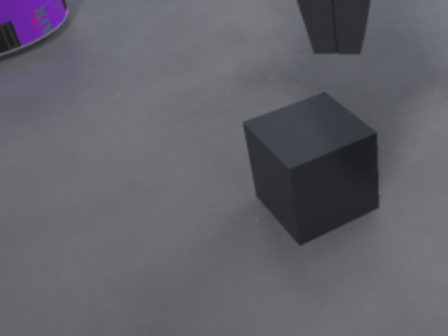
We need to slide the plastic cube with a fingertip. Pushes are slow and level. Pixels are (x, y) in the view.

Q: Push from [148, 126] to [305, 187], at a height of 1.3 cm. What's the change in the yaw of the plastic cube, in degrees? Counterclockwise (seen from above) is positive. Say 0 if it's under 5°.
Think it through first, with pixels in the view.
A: In the view, it goes mostly right.
The center of mass is at [312, 166]. Projected to the push's height, it's at [313, 170].
The push's line passes below the center of mass.
Pushing right, below the center of mass, turns it counterclockwise.
Answer: 44
